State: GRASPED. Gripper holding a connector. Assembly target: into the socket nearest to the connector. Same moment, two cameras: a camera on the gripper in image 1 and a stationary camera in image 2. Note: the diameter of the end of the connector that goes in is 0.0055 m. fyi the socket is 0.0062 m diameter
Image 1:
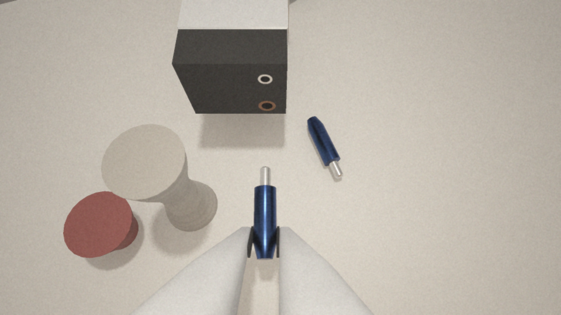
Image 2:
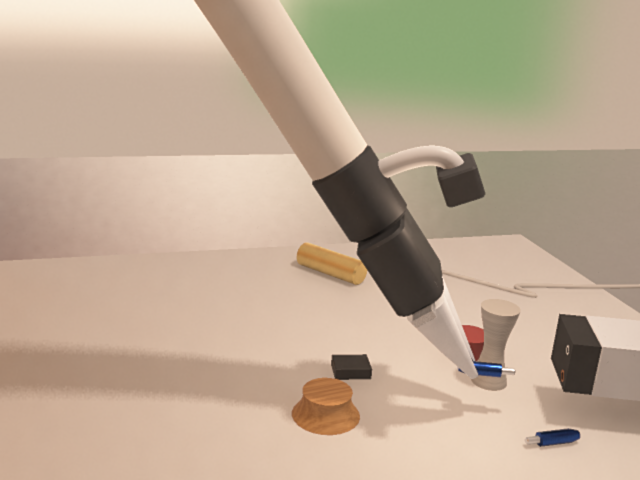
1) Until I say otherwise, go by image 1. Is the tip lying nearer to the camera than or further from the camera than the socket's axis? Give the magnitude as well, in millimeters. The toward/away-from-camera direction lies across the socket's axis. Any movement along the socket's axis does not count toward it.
1.1 mm further
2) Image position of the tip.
[265, 167]
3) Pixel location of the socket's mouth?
[267, 105]
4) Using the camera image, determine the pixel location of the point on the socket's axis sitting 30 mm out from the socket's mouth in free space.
[266, 155]
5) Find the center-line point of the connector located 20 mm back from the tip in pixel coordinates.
[265, 206]
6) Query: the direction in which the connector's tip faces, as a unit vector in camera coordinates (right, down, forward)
[-0.02, -0.91, 0.41]
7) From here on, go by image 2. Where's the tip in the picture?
[514, 371]
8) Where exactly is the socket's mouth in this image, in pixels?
[562, 375]
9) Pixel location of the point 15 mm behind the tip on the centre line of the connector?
[495, 370]
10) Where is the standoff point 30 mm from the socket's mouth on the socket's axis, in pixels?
[523, 371]
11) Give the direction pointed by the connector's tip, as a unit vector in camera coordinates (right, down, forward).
[0.99, 0.08, -0.06]
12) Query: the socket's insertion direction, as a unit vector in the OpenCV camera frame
[0.99, 0.09, -0.08]
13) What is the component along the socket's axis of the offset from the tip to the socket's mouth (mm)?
36.5
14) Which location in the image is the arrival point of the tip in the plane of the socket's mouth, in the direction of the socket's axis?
[562, 376]
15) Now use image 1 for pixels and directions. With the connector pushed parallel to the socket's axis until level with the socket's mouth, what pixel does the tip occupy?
[266, 107]
